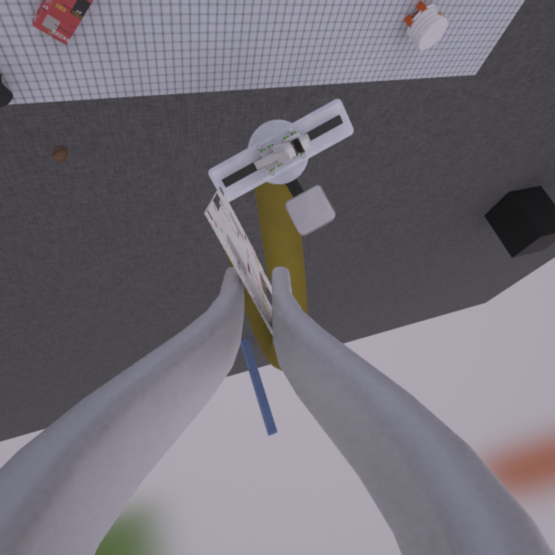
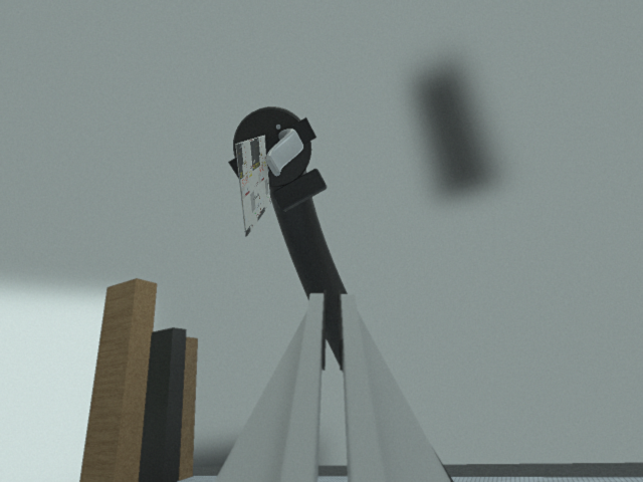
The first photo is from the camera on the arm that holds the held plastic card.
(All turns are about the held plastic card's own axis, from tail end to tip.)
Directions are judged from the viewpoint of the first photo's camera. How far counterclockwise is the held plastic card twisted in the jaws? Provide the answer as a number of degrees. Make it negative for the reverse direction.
26

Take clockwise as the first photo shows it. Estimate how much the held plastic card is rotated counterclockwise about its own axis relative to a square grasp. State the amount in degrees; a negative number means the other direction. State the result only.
26

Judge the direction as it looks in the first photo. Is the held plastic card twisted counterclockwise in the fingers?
yes
